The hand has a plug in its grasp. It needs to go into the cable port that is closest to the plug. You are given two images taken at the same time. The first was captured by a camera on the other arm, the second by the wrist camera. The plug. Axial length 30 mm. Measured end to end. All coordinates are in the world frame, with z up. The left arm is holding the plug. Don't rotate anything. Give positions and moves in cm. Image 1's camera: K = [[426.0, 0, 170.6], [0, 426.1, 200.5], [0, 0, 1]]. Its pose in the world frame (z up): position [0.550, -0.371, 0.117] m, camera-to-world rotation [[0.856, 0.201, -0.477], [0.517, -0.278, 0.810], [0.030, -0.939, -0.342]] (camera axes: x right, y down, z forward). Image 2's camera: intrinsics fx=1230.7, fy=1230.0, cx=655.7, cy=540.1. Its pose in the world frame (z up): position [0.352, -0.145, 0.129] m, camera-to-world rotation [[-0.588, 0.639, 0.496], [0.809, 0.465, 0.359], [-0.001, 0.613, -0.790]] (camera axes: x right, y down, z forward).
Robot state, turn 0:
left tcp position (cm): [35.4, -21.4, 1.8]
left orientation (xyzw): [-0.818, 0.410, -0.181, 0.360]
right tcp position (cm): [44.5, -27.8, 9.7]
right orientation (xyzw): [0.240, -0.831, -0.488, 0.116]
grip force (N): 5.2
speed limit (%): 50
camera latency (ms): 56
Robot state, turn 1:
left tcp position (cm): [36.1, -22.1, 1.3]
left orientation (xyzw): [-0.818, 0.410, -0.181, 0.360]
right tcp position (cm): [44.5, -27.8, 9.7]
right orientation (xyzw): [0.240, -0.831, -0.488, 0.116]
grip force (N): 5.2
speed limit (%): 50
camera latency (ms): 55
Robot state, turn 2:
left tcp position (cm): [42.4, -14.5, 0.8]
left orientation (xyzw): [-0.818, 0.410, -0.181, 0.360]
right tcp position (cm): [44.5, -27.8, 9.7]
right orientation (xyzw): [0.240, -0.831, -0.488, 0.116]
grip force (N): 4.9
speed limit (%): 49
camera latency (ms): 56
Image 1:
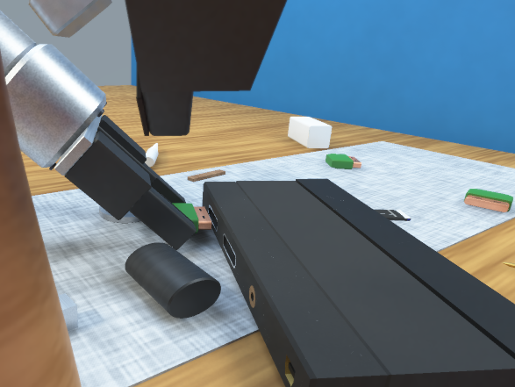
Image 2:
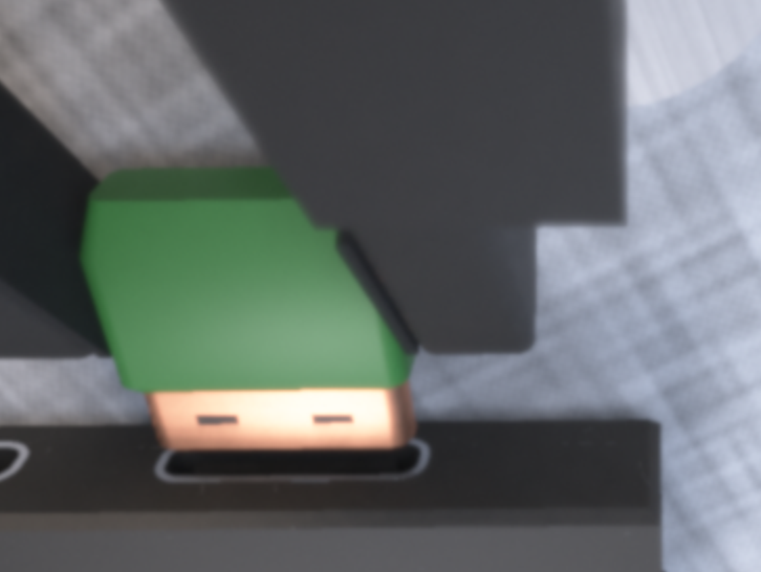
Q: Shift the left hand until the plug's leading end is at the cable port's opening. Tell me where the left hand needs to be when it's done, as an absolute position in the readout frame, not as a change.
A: [42.7, -14.3, 0.8]

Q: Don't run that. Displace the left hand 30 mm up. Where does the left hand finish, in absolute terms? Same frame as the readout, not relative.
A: [42.4, -14.5, 3.8]
